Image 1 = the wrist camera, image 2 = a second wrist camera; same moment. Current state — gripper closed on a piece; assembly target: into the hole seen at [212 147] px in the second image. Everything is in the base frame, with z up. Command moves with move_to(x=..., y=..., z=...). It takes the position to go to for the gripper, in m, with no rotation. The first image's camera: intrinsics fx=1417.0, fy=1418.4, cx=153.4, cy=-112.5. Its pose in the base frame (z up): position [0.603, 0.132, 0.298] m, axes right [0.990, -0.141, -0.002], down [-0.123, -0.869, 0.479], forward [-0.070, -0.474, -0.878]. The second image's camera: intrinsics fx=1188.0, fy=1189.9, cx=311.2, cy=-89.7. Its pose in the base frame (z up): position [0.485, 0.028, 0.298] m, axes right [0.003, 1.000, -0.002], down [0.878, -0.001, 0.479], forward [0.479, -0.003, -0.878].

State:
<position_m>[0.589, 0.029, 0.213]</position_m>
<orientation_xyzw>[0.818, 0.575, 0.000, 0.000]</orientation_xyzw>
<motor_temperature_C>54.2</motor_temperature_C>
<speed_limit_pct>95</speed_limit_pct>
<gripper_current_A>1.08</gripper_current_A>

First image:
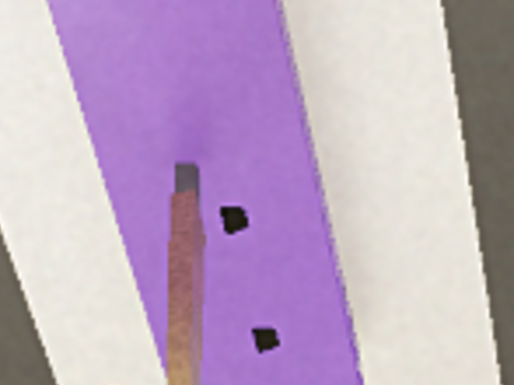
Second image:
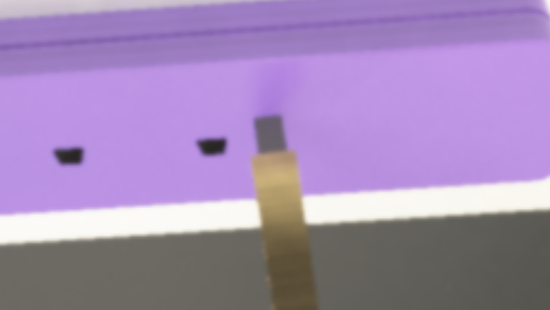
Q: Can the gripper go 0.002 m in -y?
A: move_to(x=0.589, y=0.027, z=0.213)
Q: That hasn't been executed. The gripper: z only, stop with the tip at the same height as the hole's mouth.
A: move_to(x=0.589, y=0.029, z=0.213)
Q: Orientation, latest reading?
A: [0.818, 0.575, 0.000, 0.000]
